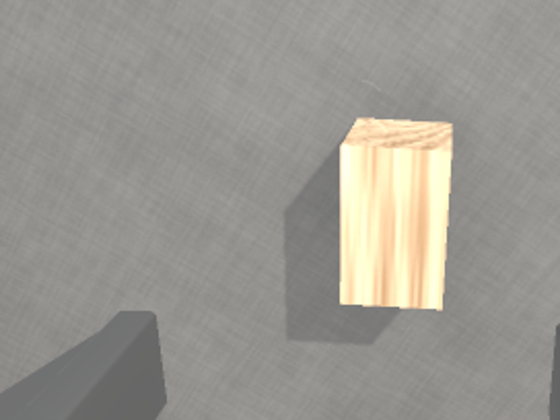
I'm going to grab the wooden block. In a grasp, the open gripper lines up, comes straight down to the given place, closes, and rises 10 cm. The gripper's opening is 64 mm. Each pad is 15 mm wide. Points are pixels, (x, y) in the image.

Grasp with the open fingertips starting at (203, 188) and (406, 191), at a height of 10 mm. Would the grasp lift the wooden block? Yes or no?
No
